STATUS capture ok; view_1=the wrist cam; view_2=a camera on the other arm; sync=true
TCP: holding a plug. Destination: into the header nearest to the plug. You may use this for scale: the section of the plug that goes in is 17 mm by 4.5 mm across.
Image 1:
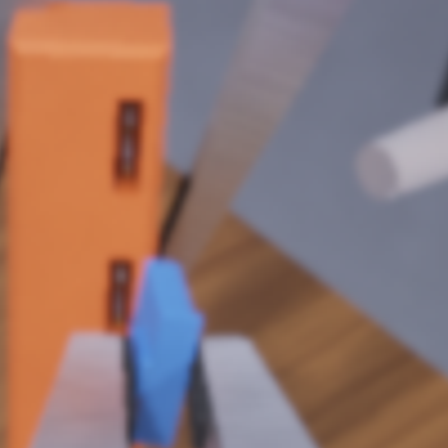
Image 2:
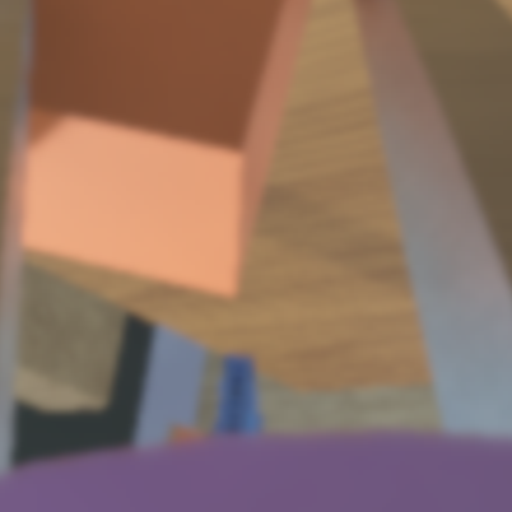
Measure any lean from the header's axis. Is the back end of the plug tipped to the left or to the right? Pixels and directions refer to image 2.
right
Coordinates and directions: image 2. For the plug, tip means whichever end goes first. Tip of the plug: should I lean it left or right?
Right.
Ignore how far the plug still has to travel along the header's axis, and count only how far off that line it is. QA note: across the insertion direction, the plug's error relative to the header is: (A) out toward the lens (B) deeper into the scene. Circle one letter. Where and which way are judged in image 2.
B
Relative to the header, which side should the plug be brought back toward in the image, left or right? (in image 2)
Left
